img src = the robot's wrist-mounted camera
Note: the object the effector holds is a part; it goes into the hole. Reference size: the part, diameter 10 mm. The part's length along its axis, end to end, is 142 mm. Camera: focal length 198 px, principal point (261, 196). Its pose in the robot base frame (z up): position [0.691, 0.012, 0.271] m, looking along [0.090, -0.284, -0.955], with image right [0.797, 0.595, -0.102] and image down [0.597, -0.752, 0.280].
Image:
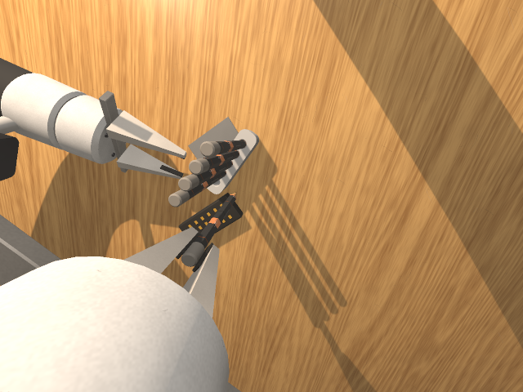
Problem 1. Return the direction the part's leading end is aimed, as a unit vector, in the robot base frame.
[-0.03, 0.00, -1.00]
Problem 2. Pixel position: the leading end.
(236, 192)
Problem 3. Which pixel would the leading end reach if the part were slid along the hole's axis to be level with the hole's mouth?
(236, 192)
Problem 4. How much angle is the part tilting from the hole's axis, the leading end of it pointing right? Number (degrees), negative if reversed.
-1
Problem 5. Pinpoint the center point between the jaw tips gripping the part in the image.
(203, 240)
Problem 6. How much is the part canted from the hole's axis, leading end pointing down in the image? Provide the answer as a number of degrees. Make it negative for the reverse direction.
-1
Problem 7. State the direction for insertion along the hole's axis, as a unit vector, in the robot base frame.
[0.00, 0.00, -1.00]
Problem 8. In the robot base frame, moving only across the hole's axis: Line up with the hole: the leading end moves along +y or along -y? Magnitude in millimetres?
-y, 5.9 mm
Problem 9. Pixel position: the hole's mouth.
(216, 182)
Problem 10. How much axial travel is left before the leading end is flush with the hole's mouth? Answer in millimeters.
Unclear from this far: about 0 to 17 mm. A closer look would help.
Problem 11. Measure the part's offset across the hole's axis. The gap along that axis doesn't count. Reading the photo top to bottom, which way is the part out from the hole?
Toward the bottom
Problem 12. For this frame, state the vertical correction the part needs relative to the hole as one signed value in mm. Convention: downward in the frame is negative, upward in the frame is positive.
+12.4 mm
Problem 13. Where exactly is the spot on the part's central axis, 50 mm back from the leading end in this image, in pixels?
(226, 206)
